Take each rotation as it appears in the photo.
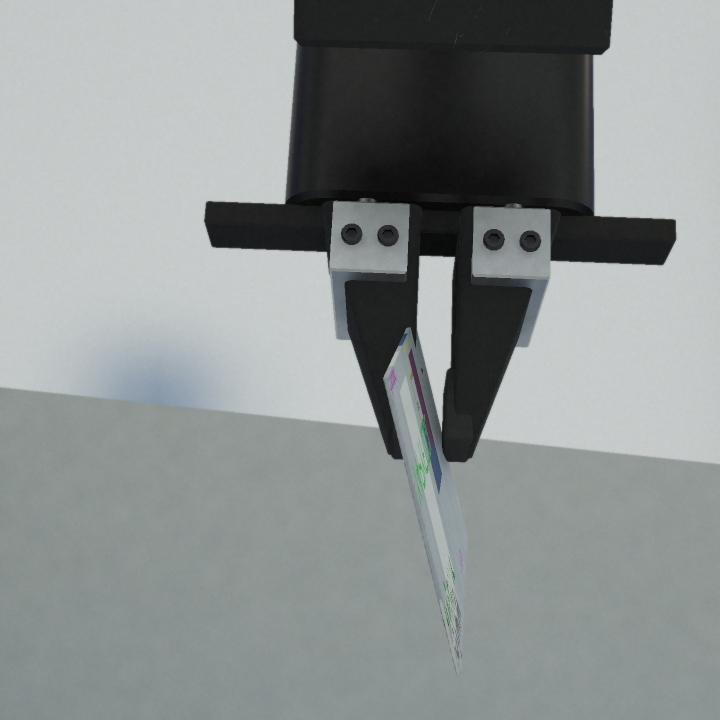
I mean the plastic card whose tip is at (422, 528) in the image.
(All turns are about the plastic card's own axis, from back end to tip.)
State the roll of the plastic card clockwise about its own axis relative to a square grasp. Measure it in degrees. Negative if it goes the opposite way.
-16
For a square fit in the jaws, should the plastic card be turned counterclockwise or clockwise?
clockwise
